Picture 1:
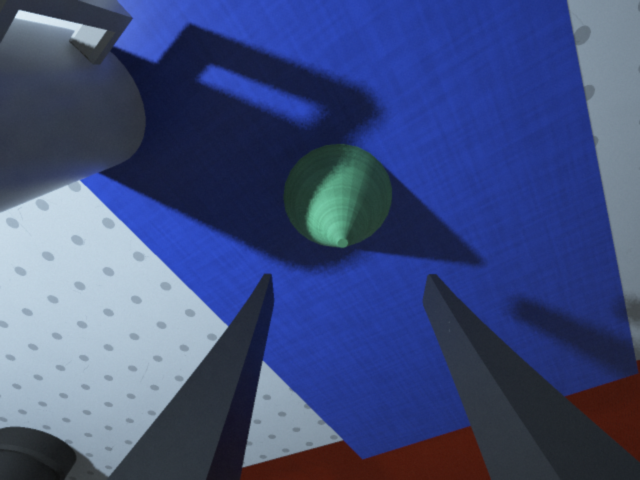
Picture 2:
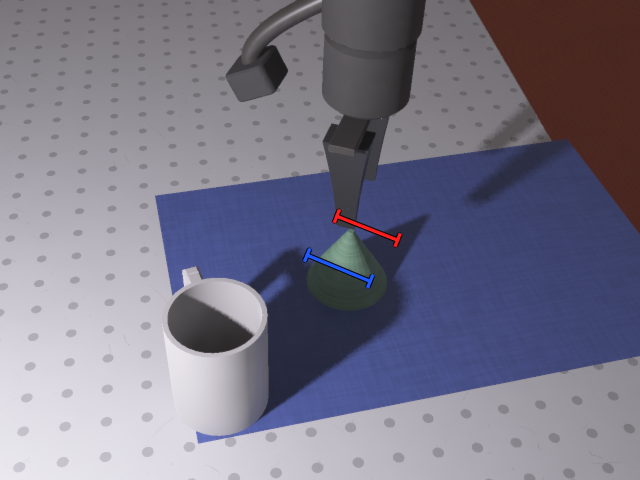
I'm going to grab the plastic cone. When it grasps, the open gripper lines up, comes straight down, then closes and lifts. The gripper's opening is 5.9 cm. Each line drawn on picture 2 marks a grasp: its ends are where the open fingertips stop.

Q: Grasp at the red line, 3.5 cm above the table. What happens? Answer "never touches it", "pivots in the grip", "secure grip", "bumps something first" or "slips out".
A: never touches it
